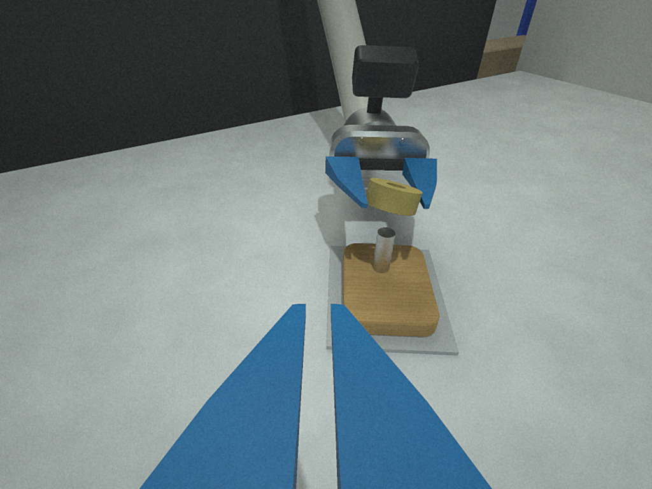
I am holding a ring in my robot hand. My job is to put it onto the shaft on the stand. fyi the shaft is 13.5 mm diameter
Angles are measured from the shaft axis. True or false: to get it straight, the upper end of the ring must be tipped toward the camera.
True
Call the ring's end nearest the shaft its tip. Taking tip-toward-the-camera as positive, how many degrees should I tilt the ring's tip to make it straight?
-20 degrees
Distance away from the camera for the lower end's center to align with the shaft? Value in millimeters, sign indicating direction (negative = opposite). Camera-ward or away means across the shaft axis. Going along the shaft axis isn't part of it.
-2
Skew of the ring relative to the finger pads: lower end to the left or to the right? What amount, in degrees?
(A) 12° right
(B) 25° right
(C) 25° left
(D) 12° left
D
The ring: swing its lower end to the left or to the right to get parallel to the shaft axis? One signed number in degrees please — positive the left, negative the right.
-8
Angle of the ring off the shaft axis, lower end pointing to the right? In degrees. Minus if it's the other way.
-8
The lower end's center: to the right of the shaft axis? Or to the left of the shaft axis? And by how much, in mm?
0 mm
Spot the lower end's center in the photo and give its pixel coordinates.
x=389, y=207
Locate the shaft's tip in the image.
x=386, y=232
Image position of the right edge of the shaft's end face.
x=395, y=233
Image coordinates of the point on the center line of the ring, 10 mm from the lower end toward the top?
x=393, y=193
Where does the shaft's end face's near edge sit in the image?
x=385, y=237
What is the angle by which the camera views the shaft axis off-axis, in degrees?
55
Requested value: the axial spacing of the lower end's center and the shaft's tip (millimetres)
21
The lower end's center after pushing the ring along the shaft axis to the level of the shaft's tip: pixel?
x=386, y=231
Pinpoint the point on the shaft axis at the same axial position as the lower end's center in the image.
x=390, y=208
